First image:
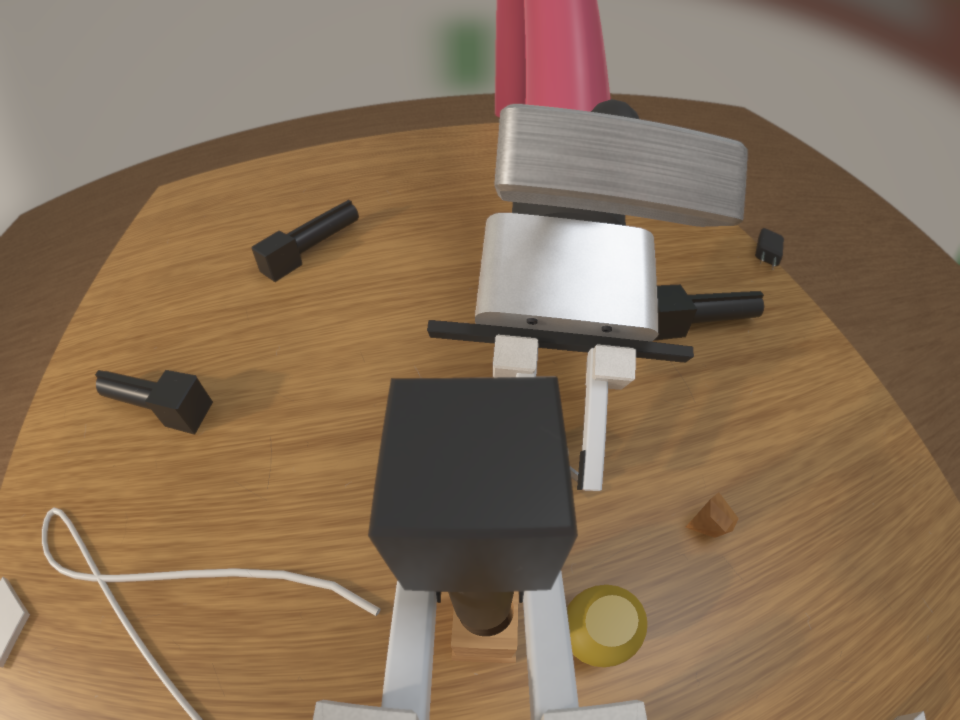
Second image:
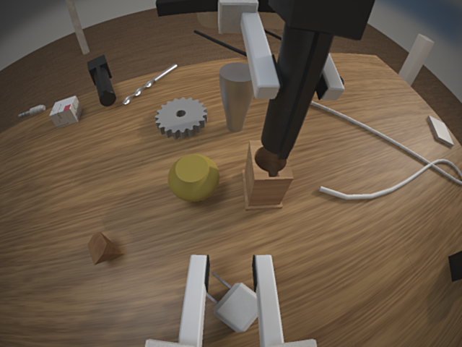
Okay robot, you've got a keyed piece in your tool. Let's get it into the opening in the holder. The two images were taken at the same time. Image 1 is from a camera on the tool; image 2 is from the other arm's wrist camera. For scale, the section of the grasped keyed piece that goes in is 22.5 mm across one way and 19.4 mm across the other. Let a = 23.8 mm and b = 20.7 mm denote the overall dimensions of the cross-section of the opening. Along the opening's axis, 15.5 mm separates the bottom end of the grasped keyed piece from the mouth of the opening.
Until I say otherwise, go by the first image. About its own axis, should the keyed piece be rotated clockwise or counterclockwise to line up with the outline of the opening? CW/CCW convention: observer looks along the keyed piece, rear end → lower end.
Clockwise
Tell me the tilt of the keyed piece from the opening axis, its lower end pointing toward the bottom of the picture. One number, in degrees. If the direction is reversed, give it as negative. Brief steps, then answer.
Lower end at (482, 602)
50 mm back along its center line: (479, 559)
If it were straight, that would be at (482, 560)
The difference has a component of 1.1 px toward the top of the picture
At about 3.87 px/mm, that's 1.1 / 3.87 = 0.3 mm
Its rear end leans asin(0.3 / 50) = 0° that way
Answer: 0
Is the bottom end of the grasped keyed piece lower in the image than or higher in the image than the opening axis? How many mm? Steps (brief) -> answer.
Lower end at (482, 602), opening at (485, 610)
Gap along the axis ≈ 15.5 mm
Pushed straight in, it lands at (482, 611)
Its miss has a component of 1.1 px toward the bottom of the picture
Scale that way ≈ 2.54 px/mm
Offset = 1.1 / 2.54 = 0.4 mm
Answer: 0.4 mm lower
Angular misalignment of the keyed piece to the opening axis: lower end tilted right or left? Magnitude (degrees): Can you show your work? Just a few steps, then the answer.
Lower end at (482, 602)
50 mm back along its center line: (479, 559)
If it were straight, that would be at (482, 560)
The difference has a component of 2.5 px left
At about 4.19 px/mm, that's 2.5 / 4.19 = 0.6 mm
Its rear end leans asin(0.6 / 50) = 1° that way, so its lower end points right
Answer: 1° right
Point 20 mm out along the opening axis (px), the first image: (486, 598)
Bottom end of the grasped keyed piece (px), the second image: (277, 141)
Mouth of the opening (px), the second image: (270, 158)
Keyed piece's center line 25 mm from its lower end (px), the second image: (287, 109)
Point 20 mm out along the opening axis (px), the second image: (276, 137)
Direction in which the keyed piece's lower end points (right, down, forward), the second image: [-0.04, 0.53, 0.85]
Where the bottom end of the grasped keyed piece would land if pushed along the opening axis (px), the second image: (272, 157)
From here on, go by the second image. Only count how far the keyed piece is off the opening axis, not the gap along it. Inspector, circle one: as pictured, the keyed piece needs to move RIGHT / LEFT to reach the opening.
Left
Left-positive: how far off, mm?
-1.0 mm
